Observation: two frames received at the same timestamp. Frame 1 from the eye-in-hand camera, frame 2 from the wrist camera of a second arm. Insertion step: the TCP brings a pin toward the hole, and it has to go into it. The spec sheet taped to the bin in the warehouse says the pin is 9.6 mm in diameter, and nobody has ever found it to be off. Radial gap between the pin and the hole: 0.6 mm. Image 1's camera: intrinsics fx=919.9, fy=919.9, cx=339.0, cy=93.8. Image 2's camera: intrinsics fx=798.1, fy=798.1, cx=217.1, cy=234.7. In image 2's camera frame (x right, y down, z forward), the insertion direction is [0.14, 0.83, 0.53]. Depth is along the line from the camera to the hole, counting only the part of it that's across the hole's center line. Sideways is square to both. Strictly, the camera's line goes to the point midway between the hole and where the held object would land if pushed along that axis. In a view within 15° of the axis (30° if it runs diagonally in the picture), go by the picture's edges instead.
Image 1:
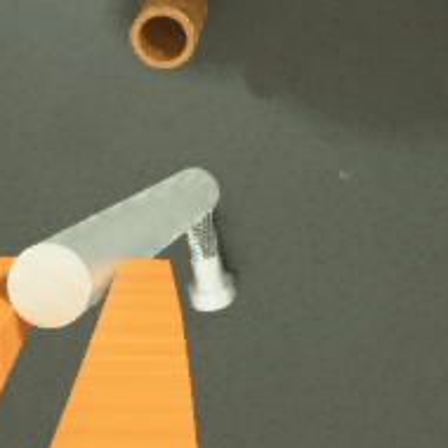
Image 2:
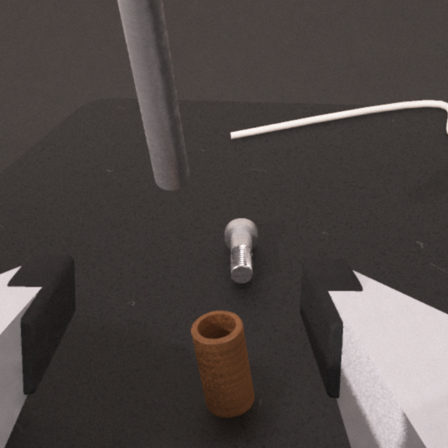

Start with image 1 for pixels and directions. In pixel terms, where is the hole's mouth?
(162, 38)
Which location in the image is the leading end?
(194, 192)
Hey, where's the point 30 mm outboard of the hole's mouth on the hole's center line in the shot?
(140, 84)
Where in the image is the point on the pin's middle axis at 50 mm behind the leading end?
(113, 244)
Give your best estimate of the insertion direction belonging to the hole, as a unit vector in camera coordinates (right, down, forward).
[-0.04, -0.35, 0.94]
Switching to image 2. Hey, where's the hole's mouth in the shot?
(216, 326)
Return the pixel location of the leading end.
(172, 177)
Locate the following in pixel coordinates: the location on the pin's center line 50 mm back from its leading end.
(144, 28)
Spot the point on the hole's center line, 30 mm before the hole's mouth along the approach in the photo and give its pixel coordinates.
(199, 235)
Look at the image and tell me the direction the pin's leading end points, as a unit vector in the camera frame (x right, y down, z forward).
[0.08, 0.62, 0.78]
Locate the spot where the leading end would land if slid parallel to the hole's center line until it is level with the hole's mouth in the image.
(193, 284)
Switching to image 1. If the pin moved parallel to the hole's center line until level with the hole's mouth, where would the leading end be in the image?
(211, 120)
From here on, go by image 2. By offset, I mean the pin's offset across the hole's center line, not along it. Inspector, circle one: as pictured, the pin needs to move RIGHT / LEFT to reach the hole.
Right
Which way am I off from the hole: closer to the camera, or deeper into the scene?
Deeper into the scene.
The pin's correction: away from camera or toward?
Toward the camera.
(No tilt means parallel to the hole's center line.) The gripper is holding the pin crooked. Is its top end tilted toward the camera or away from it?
toward
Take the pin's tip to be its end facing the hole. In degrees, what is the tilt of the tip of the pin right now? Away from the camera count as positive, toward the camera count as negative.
+19°
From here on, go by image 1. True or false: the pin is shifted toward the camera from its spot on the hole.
False
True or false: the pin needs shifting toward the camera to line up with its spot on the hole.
True
